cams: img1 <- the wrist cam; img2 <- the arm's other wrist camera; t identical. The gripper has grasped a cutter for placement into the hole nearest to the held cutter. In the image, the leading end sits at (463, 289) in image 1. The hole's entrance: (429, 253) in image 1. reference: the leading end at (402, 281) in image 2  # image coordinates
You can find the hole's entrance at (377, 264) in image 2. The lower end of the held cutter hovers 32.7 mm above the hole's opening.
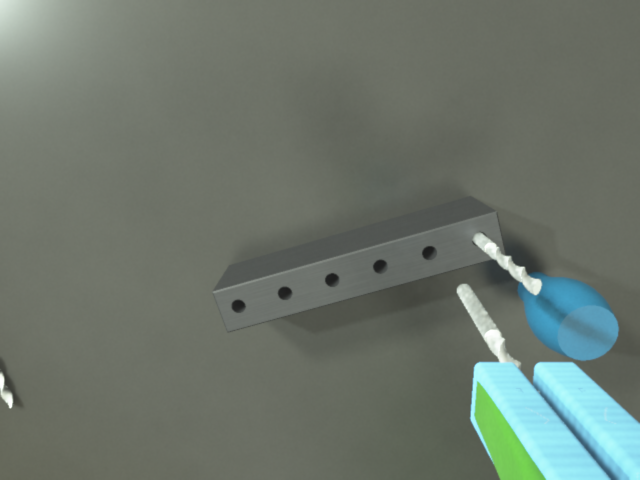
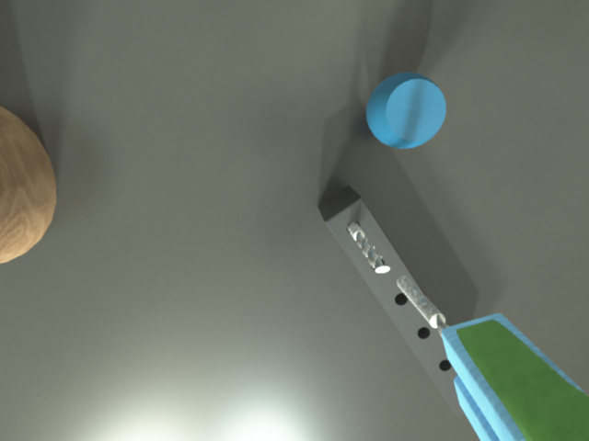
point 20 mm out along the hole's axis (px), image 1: (441, 269)
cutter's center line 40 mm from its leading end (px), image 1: (505, 356)
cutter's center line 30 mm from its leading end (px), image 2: (436, 319)
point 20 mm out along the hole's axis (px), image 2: (389, 281)
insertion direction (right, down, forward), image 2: [-0.04, -0.22, 0.97]
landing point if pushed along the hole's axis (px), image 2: (381, 253)
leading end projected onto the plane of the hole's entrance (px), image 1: (440, 259)
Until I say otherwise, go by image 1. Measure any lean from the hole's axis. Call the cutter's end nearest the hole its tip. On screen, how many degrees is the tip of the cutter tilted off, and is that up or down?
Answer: 2.6°, up
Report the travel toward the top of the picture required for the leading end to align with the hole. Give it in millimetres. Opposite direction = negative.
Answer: 2
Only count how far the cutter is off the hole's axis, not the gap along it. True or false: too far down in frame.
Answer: True
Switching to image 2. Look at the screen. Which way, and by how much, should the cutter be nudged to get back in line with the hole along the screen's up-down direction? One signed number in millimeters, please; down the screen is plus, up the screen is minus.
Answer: +5 mm
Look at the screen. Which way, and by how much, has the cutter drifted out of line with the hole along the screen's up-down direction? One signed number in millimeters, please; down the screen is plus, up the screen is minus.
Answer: -5 mm
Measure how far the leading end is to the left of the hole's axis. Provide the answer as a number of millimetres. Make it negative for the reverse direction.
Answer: -1
